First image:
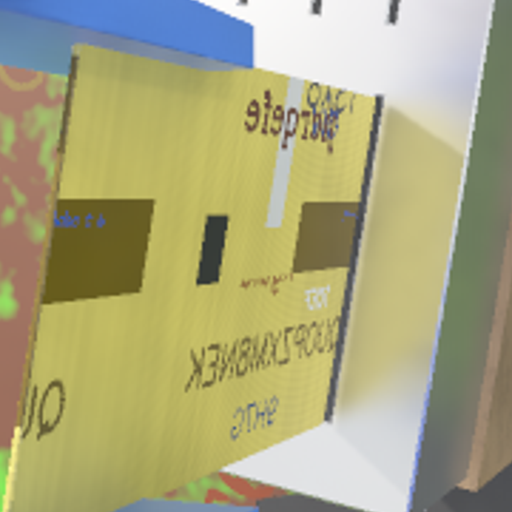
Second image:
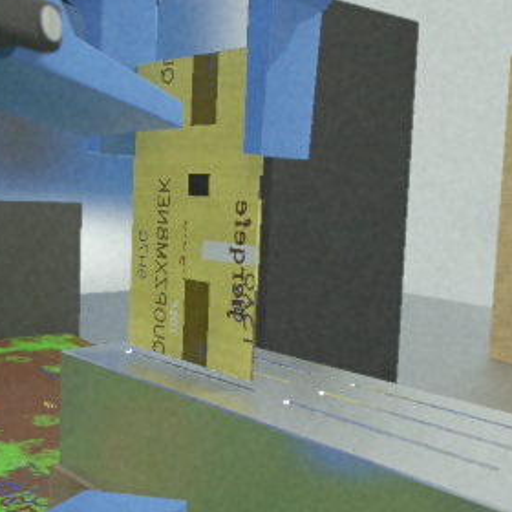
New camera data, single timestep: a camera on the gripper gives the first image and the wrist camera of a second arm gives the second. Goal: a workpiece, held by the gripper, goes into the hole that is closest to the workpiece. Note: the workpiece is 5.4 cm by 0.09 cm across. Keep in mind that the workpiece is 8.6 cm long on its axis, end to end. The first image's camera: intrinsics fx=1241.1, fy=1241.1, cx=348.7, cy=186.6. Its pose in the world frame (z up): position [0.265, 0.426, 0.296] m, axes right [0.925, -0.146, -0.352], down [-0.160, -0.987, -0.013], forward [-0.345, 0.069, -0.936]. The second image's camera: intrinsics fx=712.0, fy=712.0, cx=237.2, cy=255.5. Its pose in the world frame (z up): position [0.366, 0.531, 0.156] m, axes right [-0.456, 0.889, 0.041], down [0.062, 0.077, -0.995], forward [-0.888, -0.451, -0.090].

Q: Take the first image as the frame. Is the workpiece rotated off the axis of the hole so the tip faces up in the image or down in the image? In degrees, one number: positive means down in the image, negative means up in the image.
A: 0
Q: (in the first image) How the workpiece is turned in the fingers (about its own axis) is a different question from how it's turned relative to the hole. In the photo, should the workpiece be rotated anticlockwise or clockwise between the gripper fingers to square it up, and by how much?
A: It should be rotated 10° anticlockwise between the fingers.
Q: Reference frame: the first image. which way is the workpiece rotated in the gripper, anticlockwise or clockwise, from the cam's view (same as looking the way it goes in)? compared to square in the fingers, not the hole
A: clockwise
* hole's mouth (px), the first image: [352, 260]
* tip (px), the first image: [347, 261]
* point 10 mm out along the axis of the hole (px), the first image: [329, 263]
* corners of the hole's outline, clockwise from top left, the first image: [373, 101], [381, 102], [330, 417], [323, 415]
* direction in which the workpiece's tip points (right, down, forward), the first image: [0.35, 0.02, 0.94]
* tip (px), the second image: [185, 360]
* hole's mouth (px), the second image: [184, 368]
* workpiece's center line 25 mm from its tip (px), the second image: [188, 274]
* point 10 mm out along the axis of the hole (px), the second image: [186, 334]
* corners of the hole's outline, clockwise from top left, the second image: [129, 351], [132, 351], [251, 389], [247, 390]
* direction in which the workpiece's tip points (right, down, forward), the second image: [-0.04, 0.99, 0.09]
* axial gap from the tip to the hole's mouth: 2.4 mm
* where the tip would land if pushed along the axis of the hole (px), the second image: [184, 368]
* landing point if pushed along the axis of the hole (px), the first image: [352, 260]
